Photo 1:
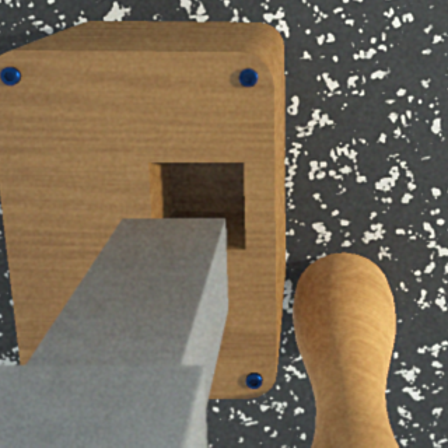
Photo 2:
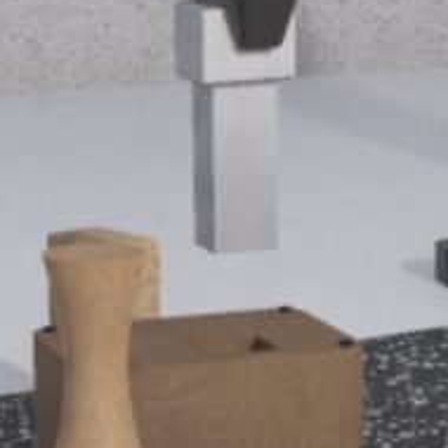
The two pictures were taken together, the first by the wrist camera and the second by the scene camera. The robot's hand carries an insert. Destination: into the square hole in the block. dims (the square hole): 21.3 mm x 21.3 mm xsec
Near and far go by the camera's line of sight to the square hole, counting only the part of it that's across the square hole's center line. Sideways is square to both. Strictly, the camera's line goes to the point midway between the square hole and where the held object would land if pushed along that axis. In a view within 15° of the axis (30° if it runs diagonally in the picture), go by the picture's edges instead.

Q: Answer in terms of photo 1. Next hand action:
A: It's lined up and straight, so push it straight in.
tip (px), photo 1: [176, 264]
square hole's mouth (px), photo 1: [197, 206]
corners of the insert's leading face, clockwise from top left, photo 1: [122, 218], [225, 218], [228, 309], [129, 309]
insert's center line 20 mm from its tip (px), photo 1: [151, 325]
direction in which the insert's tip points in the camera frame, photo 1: [-0.01, -0.26, 0.97]
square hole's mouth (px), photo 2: [233, 344]
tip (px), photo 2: [235, 246]
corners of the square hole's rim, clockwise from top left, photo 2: [187, 340], [255, 334], [280, 349], [209, 355]
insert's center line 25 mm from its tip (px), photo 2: [234, 159]
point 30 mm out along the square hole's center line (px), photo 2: [232, 242]
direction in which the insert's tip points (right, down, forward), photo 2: [0.04, 0.95, 0.30]
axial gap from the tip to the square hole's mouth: 28.9 mm
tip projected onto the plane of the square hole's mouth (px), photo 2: [236, 345]
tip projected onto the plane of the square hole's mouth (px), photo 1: [201, 204]

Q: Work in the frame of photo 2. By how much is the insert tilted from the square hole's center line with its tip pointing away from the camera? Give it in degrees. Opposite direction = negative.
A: 0.2

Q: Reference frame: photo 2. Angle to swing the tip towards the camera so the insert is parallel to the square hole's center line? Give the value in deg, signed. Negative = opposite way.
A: 0.2
